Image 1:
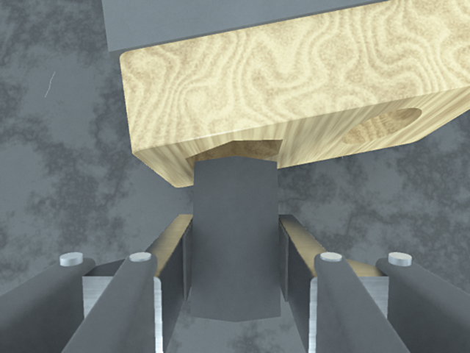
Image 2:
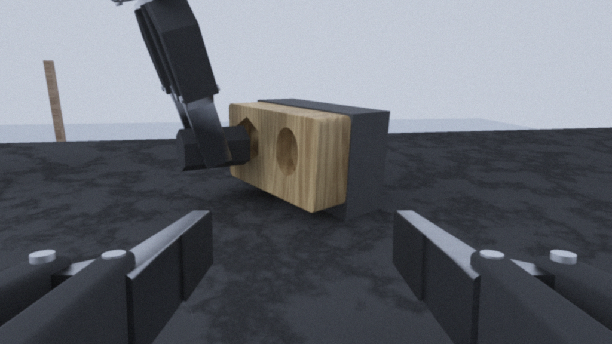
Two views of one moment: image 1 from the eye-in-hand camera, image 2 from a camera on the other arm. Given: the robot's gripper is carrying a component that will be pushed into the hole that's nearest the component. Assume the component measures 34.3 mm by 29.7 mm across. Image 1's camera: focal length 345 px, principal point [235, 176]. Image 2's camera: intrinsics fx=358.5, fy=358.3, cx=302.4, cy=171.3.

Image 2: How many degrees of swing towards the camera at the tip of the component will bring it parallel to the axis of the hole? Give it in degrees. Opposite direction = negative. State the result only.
-10

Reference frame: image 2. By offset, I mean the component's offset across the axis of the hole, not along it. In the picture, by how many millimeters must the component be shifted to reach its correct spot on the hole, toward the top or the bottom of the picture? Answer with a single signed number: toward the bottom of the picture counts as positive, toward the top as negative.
-4.3 mm

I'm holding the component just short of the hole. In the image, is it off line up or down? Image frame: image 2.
down

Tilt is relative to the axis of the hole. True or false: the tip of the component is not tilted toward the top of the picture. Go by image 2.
True

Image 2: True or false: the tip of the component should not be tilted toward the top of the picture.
False

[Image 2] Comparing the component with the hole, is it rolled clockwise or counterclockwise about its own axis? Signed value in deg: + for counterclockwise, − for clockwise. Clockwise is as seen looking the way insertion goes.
-2

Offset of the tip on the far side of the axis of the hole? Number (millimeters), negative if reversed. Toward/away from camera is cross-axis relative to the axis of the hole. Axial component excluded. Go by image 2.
1.6
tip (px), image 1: [235, 167]
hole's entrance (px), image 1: [235, 156]
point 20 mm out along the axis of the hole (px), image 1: [245, 209]
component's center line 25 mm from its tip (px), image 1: [235, 233]
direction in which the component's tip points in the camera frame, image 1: [0.00, -0.98, 0.19]
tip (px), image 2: [243, 145]
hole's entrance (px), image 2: [247, 139]
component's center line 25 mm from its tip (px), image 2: [214, 147]
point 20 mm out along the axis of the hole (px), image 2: [226, 142]
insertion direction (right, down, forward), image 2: [0.76, -0.16, 0.63]
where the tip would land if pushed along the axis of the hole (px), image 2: [246, 145]
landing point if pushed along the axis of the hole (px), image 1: [234, 159]
